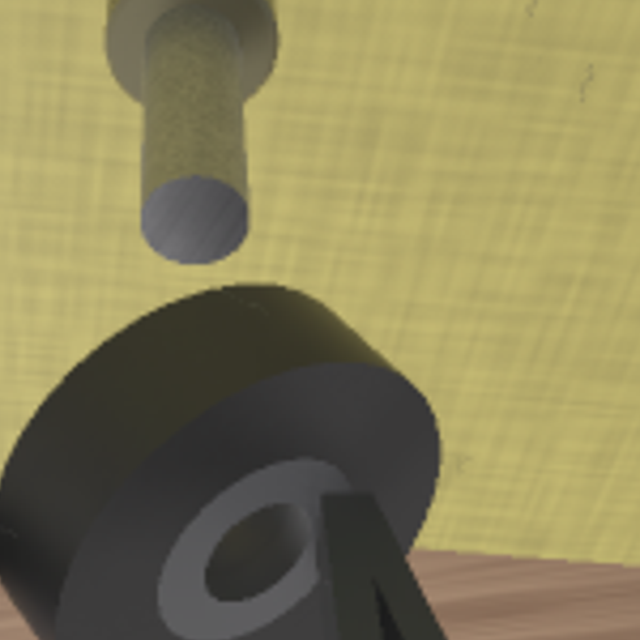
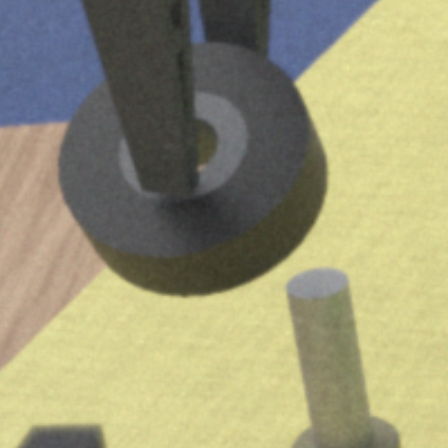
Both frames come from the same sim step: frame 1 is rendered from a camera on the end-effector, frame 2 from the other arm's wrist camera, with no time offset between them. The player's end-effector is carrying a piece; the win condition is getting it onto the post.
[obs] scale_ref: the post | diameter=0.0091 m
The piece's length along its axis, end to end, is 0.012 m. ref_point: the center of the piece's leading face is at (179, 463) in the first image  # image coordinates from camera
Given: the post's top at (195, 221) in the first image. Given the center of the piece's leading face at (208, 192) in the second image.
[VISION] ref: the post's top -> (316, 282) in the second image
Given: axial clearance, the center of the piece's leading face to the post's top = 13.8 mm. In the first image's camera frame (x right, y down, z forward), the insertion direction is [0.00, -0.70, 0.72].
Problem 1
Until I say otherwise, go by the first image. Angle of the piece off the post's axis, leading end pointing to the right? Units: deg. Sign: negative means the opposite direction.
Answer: -31
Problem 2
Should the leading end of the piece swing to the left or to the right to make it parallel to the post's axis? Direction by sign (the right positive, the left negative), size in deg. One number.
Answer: 31
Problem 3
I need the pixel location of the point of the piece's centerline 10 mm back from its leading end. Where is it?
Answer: (245, 538)
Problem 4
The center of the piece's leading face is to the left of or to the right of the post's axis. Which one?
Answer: left
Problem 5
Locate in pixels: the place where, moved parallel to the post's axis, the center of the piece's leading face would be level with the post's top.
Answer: (178, 353)
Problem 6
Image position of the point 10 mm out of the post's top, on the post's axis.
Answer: (196, 299)
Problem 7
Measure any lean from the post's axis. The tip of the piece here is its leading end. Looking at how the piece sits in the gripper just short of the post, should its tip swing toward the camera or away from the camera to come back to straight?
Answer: Its tip should swing 2° toward the camera.
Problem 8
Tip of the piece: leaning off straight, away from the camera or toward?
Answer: Away
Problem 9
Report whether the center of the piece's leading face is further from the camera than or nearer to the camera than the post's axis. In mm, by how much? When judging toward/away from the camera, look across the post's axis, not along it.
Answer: further, 14.4 mm
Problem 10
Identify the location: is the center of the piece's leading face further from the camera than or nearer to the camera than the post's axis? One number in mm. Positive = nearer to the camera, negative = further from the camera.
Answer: -14.4
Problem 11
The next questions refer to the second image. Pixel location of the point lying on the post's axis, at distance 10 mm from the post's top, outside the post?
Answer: (306, 221)
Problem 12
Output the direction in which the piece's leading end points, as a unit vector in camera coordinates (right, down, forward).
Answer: [0.10, 0.48, 0.87]
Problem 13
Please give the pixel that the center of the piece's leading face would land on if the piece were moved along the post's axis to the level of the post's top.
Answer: (225, 277)
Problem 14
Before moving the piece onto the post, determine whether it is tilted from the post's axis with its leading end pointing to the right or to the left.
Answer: right
